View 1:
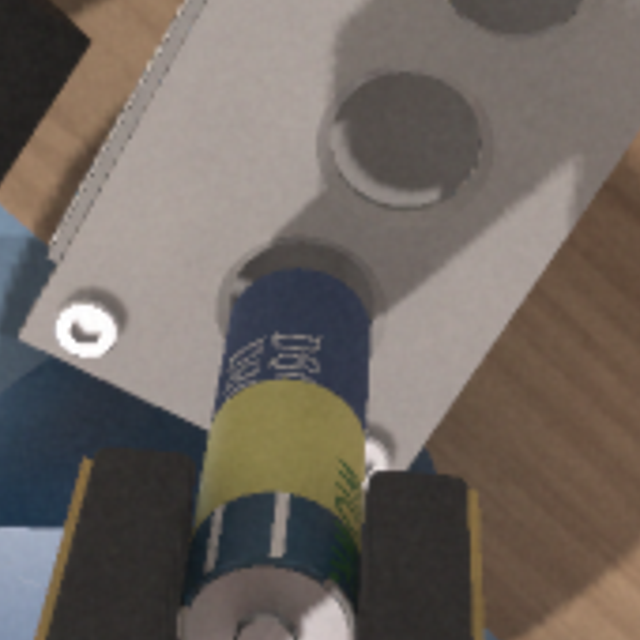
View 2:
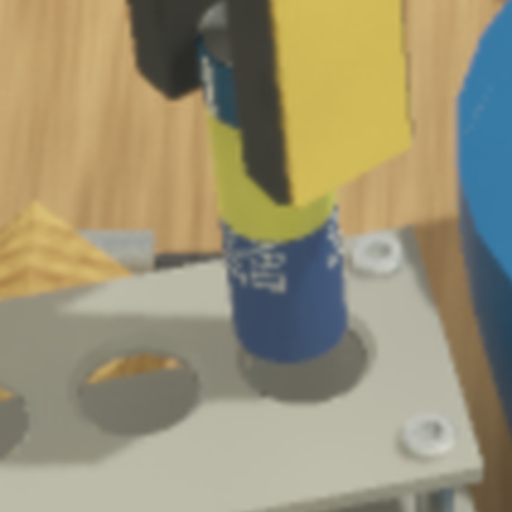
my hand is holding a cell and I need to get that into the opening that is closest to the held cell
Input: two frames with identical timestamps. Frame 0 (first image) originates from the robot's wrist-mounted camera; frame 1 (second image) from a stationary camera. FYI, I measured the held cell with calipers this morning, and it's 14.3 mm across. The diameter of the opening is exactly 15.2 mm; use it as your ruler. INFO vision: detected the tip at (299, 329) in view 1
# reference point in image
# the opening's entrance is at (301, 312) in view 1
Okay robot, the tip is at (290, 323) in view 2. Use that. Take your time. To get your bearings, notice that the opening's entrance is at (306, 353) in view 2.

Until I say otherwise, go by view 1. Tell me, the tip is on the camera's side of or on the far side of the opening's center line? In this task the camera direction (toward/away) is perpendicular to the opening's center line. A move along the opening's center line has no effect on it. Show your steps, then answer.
View 1: tip at (299, 329), opening at (301, 312)
View 2: tip at (290, 323), opening at (306, 353)
Let g be the gap along the axis, d the offset away from view 1's camera, and s the offset to the right in view 1
s ≈ 0.0 mm
In view 1 it looks 1.7 mm out along the axis: 0.48 g + 0.88 d = 1.7
In view 2 it looks 4.0 mm out along the axis: 0.68 g + 0.36 d + 0.64 s = 4.0
Solving: g = 6.8 mm, d = -1.8 mm
Answer: camera's side
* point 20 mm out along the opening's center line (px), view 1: (290, 412)
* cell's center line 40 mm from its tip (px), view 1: (274, 560)
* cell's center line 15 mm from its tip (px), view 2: (281, 240)
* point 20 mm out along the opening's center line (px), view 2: (294, 244)
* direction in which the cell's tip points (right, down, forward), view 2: [0.02, 0.68, 0.73]
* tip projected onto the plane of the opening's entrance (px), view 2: (295, 359)
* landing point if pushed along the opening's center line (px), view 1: (303, 298)
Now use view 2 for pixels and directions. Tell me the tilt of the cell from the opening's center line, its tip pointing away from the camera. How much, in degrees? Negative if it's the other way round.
0
